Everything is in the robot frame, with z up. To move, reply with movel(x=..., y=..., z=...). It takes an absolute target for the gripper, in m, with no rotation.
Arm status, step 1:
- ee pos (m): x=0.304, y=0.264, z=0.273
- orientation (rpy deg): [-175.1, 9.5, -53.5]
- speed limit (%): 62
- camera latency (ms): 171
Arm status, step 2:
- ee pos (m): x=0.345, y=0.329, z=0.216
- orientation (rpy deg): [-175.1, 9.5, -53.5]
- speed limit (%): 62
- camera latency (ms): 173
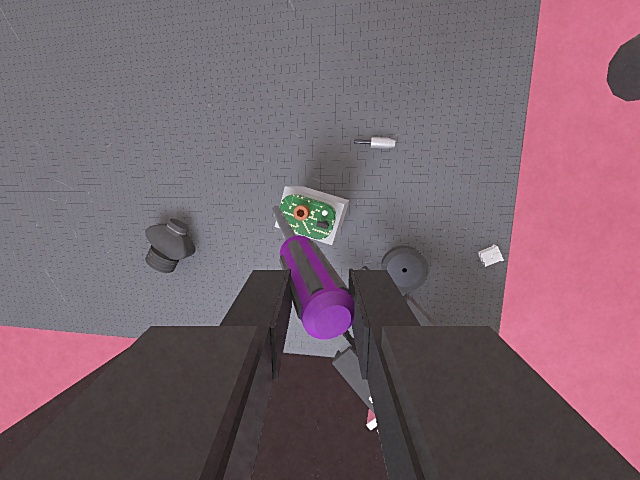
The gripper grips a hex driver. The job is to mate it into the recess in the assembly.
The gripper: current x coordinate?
0.345 m

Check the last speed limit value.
62%
